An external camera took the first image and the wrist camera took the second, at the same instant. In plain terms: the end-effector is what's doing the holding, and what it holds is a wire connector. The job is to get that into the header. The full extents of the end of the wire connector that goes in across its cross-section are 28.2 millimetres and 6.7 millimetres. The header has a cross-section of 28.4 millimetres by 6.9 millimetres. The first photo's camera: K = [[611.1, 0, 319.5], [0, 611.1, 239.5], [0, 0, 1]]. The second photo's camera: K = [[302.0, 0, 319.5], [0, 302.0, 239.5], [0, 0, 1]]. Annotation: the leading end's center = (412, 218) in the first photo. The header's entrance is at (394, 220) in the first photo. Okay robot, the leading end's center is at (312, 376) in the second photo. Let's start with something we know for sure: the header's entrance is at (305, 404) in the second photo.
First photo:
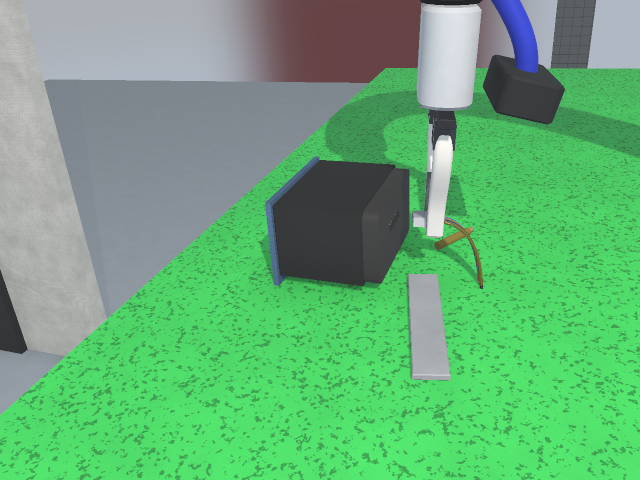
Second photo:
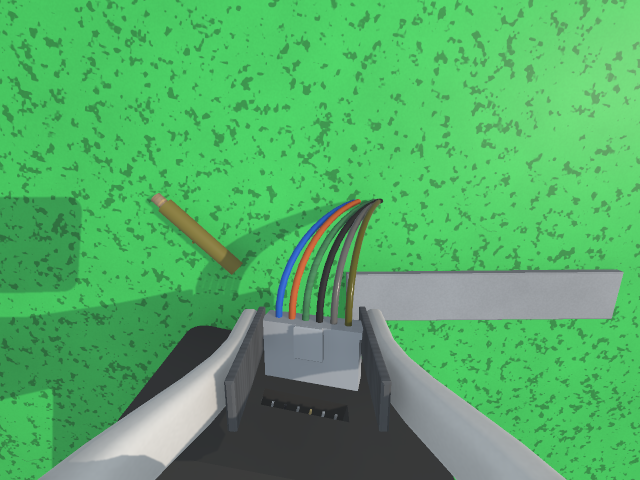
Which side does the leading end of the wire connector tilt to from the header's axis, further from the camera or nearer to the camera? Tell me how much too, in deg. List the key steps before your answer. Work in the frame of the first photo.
If it were straight, the wire connector would be seen about 79° from end-on
It's seen about 92° from end-on
Its rear end leans 92 - 79 = 13° further from the camera, so its leading end points nearer to the camera
=> 13° nearer
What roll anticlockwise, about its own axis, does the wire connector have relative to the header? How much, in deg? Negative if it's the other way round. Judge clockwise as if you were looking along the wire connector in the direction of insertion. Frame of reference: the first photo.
-15
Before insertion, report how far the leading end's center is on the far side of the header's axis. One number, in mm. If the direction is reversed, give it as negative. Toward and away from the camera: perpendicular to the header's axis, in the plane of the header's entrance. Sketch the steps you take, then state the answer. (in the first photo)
The first photo: leading end at (412, 218), header at (394, 220)
The second photo: leading end at (312, 376), header at (305, 404)
Let g be the gap along the axis, d the offset away from the first photo's camera, and s the offset downward in the first photo
s ≈ -2.7 mm
In the first photo it looks 12.7 mm out along the axis: 0.97 g + 0.22 d = 12.7
In the second photo it looks -0.2 mm across the axis (right is positive): -0.96 d + 0.29 s = -0.2
Solving: g = 13.2 mm, d = -0.6 mm
=> -0.6
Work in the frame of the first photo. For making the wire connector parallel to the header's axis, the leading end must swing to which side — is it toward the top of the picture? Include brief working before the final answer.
Leading end at (412, 218)
10 mm back along its center line: (426, 218)
If it were straight, that would be at (426, 219)
The difference has a component of 0.8 px toward the top of the picture
At about 1.4 px/mm, that's 0.8 / 1.4 = 0.6 mm
Its rear end leans asin(0.6 / 10) = 3° that way, so its leading end points toward the bottom of the picture
=> yes
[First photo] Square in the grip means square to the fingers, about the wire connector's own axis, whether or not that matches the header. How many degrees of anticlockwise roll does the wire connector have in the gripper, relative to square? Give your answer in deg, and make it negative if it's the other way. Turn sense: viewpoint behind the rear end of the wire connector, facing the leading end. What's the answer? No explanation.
-15
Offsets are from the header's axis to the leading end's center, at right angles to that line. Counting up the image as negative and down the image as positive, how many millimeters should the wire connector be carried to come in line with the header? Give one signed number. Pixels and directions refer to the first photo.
+2.7 mm
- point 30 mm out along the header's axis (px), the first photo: (435, 224)
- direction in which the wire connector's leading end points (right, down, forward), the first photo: [-0.99, -0.04, 0.11]
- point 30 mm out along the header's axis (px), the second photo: (328, 323)
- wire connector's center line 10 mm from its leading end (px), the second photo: (312, 346)
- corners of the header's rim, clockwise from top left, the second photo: (264, 388), (347, 405), (349, 422), (260, 404)
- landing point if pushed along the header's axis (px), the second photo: (303, 411)
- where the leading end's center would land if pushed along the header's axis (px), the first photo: (394, 216)
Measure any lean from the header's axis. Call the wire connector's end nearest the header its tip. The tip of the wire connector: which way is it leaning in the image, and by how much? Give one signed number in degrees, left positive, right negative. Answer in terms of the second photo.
-14°
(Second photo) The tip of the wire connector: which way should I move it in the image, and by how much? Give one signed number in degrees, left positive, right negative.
14°
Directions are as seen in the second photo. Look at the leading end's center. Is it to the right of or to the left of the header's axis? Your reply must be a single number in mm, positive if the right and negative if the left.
-0.3
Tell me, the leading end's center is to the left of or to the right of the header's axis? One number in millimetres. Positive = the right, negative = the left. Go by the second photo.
-0.3
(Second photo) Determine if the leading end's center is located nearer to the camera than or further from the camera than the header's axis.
nearer
